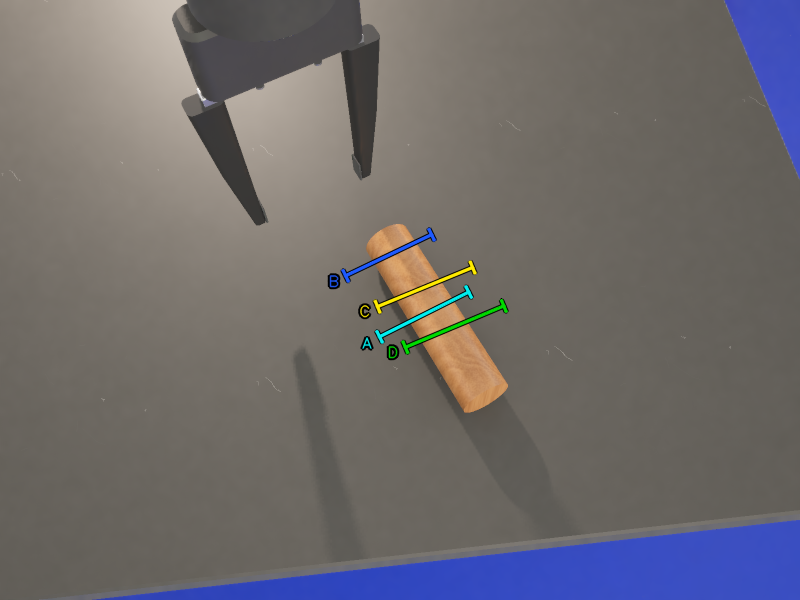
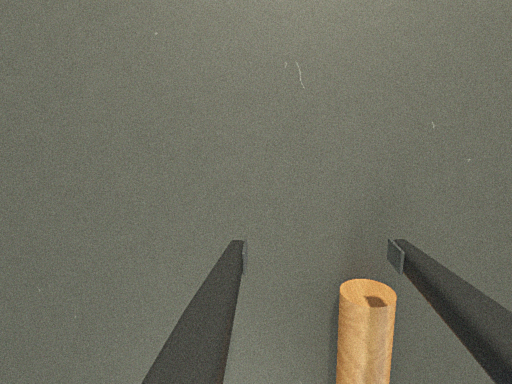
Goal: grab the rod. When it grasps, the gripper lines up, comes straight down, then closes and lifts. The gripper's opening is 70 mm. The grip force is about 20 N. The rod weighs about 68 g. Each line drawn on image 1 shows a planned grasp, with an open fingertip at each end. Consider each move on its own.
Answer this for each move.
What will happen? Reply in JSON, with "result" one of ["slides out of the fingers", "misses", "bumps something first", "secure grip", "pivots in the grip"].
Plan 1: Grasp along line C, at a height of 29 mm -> {"result": "slides out of the fingers"}
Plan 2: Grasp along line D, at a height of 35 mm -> {"result": "misses"}
